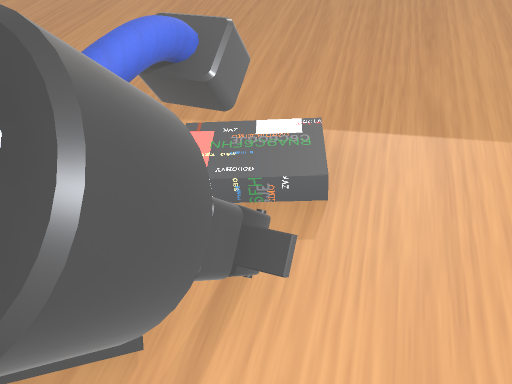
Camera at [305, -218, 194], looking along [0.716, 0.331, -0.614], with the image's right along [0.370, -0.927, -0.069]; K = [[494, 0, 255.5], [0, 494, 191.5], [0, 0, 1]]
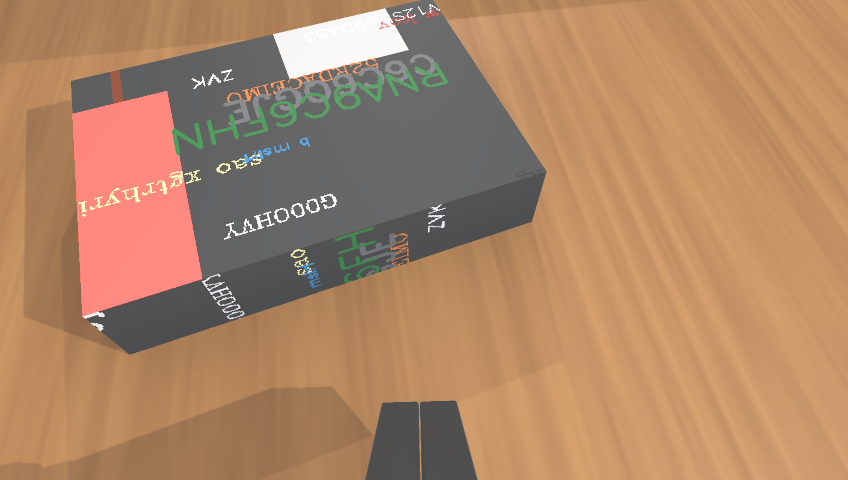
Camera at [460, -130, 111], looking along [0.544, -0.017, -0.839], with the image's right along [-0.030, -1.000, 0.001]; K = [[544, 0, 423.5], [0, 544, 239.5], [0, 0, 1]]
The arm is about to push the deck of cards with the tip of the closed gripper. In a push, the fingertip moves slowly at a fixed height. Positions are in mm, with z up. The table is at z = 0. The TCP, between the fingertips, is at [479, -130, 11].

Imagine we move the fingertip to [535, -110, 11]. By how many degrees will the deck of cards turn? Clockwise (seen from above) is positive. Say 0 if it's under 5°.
0
